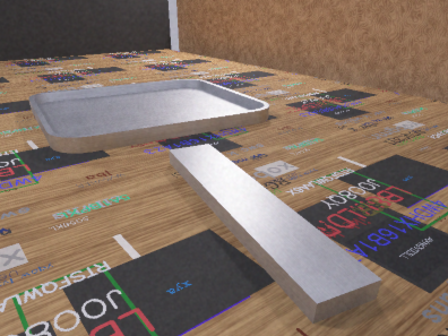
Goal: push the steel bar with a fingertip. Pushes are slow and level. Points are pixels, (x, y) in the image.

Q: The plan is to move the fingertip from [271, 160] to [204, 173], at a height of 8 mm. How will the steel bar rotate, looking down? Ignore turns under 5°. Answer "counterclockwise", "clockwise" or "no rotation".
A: counterclockwise
